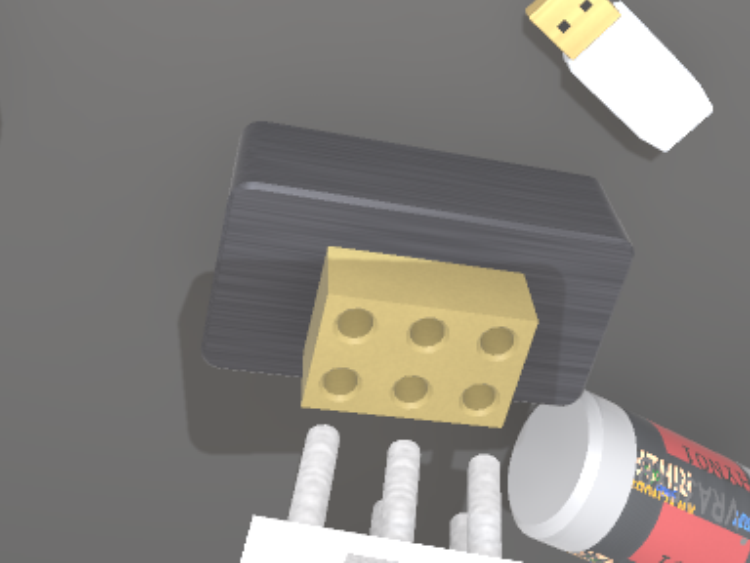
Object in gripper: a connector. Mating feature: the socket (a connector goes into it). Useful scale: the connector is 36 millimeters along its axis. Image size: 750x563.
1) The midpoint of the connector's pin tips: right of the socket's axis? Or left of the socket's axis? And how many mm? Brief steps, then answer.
Leading end at [396, 481], socket at [419, 364]
Gap along the axis ≈ 19.4 mm
Pushed straight in, it lands at [389, 391]
Its miss has a component of 32.2 px left
Scale that way ≈ 6.04 px/mm
Offset = 32.2 / 6.04 = 5.3 mm
Final answer: 5.3 mm left

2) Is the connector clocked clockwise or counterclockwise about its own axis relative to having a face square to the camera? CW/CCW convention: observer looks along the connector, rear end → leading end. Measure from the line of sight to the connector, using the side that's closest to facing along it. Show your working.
Across its leading end, its midline runs from [306, 465] to [485, 497]
Square to the camera, that would run from [304, 473] to [487, 489]
So it's rolled about 7° clockwise
Final answer: clockwise

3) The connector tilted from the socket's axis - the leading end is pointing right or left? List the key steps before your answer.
Leading end at [396, 481]
10 mm back along its center line: [390, 537]
If it were straight, that would be at [400, 537]
The difference has a component of 10.2 px left
At about 7.23 px/mm, that's 10.2 / 7.23 = 1.4 mm
Its rear end leans asin(1.4 / 10) = 8° that way, so its leading end points right
Final answer: right

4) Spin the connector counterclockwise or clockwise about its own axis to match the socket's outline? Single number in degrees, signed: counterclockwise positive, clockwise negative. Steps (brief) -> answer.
Across its leading end, its midline runs from [306, 465] to [485, 497]
Matched to the socket, that would run from [306, 463] to [485, 499]
So it's rolled about 2° counterclockwise
Final answer: -2

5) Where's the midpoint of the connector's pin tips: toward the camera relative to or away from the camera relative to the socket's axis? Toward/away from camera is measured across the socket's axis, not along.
away

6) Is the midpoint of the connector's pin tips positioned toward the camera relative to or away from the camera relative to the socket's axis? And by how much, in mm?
4.8 mm away

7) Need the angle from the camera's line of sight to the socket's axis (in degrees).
41

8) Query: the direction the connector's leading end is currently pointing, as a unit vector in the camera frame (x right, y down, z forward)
[0.01, -0.41, 0.91]

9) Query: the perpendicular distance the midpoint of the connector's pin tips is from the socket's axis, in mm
7.2
